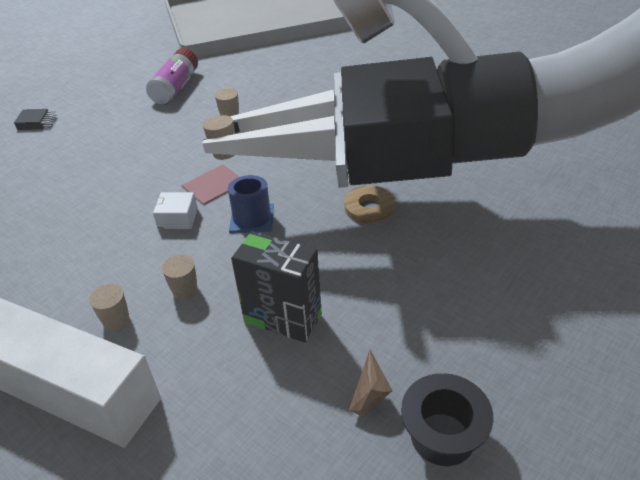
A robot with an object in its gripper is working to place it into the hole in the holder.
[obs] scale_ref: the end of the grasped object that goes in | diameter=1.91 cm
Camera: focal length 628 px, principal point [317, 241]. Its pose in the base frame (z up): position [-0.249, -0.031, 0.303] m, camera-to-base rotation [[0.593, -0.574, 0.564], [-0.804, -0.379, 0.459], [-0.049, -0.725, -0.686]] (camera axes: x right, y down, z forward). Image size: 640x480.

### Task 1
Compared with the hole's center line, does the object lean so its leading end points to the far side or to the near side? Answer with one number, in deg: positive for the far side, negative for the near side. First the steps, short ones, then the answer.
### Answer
If it were straight, the object would be seen about 60° from end-on
It's seen about 62° from end-on
Its back end leans 62 - 60 = 2° to the far side, so its leading end points to the near side
So: -2

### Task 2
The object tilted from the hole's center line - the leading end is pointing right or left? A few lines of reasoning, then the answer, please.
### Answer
Leading end at [225, 153]
20 mm back along its center line: [218, 127]
If it were straight, that would be at [220, 127]
The difference has a component of 2.0 px left
At about 1.53 px/mm, that's 2.0 / 1.53 = 1.3 mm
Its back end leans asin(1.3 / 20) = 4° that way, so its leading end points right
So: right

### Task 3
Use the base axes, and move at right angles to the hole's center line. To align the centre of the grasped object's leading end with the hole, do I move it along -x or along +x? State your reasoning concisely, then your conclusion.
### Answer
Move right ≈ 11.8 mm, along [0.73, -0.68, -0.01]
Move to the far side ≈ -1.7 mm, along [0.68, 0.73, -0.07]
x: 11.8 × 0.73 + -1.7 × 0.68 = 7.5 mm
So: +x

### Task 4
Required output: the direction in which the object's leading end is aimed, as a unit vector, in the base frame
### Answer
[-0.04, -0.12, -0.99]

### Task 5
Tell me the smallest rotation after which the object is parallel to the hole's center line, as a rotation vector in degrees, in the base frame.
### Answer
[4, 1, 0]

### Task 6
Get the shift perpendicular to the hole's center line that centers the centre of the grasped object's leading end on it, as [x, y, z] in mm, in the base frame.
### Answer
[7.5, -9.3, 0.0]

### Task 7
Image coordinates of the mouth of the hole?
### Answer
[247, 186]

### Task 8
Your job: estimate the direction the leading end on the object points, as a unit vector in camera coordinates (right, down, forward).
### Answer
[0.12, 0.79, 0.61]

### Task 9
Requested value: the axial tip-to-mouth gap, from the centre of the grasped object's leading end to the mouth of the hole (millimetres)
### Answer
27.4

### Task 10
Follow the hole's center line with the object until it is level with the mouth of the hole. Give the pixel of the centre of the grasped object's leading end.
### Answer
[230, 187]
